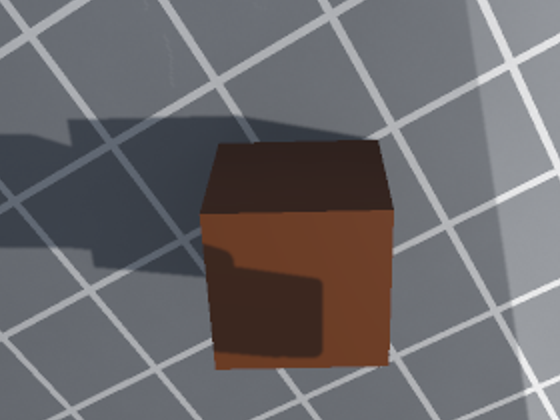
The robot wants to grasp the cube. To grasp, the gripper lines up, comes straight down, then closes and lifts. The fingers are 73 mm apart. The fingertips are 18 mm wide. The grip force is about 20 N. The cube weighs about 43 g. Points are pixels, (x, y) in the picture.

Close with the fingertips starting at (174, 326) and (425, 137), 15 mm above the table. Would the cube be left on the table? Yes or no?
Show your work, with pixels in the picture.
Way in: clear.
The fingers overlap it by 21 mm from their tips.
Width at the pads: 50 mm
Once gripped, the pads press on it head-on.
Weight: about 43 g
Center of mass: (300, 250), 2 mm horizontally from the middle of where it's gripped
The pads can hold that.
Answer: No
